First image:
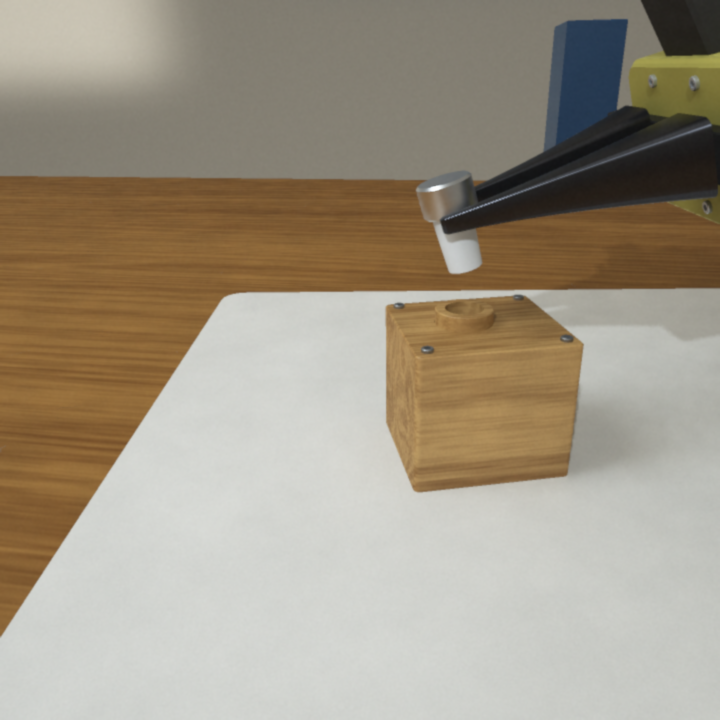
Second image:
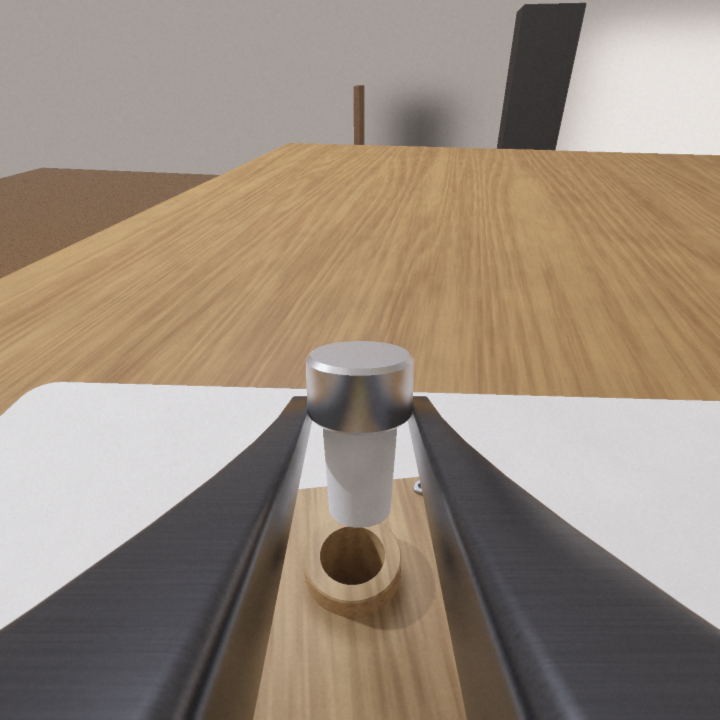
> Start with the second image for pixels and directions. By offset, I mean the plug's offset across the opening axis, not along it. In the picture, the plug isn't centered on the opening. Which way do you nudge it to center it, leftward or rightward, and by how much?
Leftward, 2 mm
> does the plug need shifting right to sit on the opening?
no
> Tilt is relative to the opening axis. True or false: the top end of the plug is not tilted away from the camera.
False
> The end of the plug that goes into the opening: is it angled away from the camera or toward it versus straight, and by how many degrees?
Toward the camera, 17°
